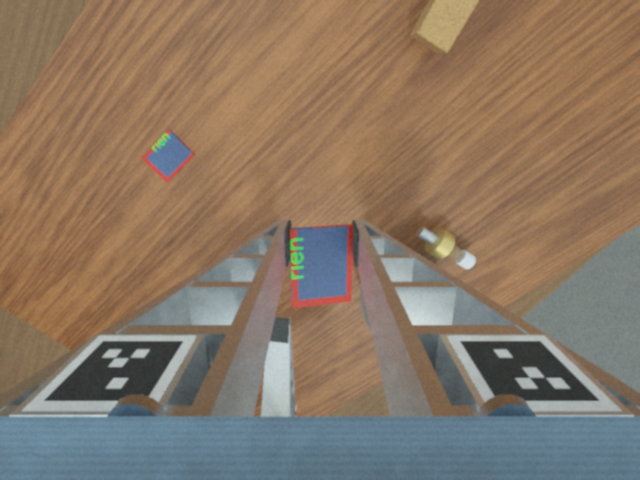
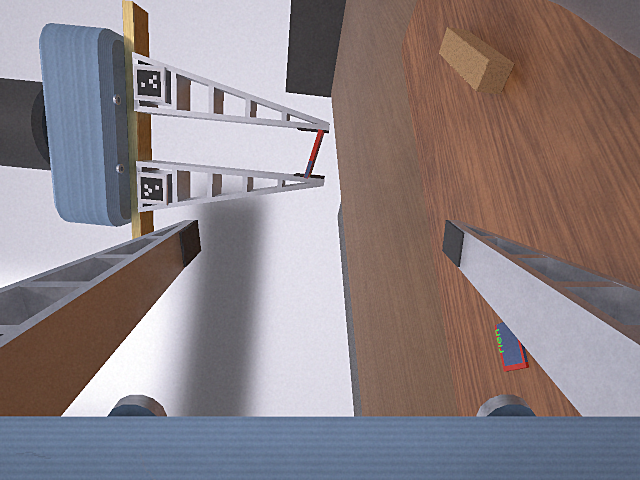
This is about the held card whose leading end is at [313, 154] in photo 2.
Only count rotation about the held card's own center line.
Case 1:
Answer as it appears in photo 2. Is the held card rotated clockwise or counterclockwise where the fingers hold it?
clockwise
